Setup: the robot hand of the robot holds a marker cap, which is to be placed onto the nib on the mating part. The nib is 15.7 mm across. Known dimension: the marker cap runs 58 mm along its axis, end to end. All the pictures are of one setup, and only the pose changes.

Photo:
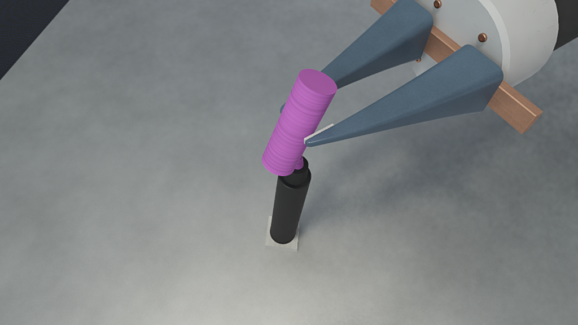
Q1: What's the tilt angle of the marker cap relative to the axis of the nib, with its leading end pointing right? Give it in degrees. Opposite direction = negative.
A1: -13
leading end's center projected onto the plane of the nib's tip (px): (277, 169)

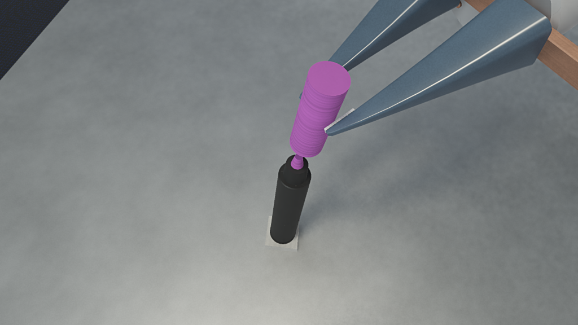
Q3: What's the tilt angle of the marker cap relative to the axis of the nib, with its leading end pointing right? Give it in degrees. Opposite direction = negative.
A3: -4
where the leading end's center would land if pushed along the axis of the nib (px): (303, 154)

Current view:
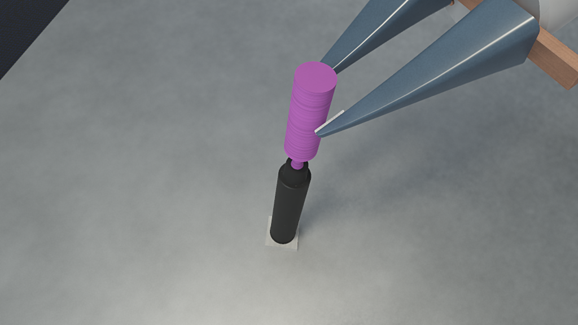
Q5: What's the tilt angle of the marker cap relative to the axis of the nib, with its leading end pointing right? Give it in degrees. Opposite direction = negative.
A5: 0
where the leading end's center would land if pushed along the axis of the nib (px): (298, 156)

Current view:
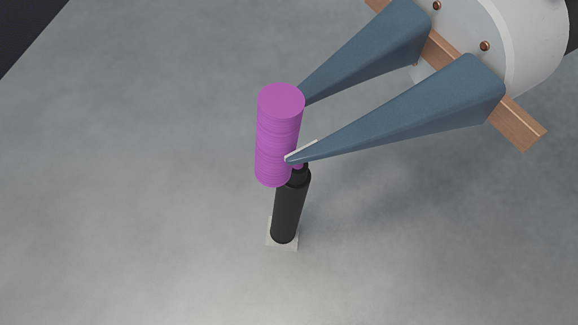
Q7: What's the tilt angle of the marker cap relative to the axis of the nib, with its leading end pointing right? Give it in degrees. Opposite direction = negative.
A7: 0
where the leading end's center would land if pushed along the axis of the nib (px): (271, 185)

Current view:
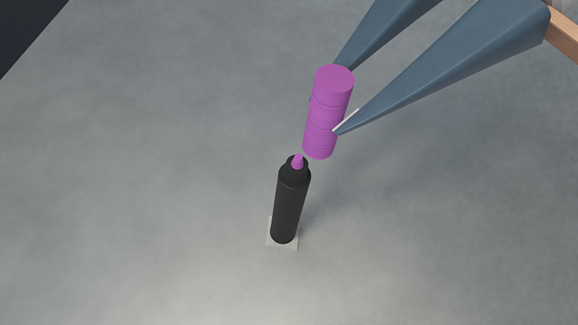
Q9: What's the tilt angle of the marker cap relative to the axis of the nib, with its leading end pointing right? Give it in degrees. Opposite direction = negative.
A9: 1
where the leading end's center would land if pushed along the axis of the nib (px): (317, 147)

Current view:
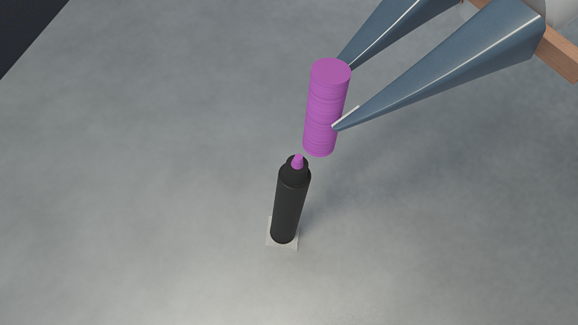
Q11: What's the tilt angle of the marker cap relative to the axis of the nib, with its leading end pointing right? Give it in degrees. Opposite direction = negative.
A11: 4
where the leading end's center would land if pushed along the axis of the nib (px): (317, 147)
